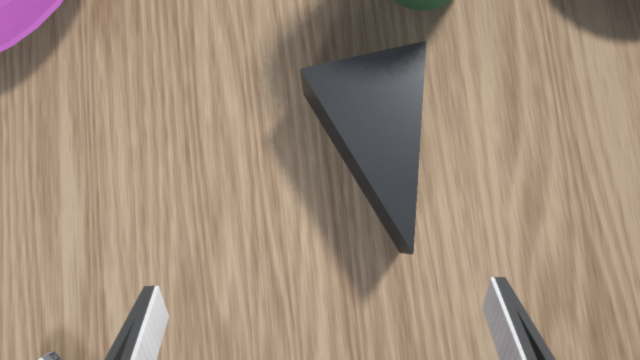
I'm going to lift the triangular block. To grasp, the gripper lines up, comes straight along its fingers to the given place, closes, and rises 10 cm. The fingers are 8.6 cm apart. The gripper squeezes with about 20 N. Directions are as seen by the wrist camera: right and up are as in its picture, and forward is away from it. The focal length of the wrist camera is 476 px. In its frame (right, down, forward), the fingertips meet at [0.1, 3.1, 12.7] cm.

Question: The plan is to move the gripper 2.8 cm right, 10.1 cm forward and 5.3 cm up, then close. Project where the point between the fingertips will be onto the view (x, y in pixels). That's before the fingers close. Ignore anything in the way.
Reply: [380, 135]

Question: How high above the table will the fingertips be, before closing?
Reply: 2.3 cm

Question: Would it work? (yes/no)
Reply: yes
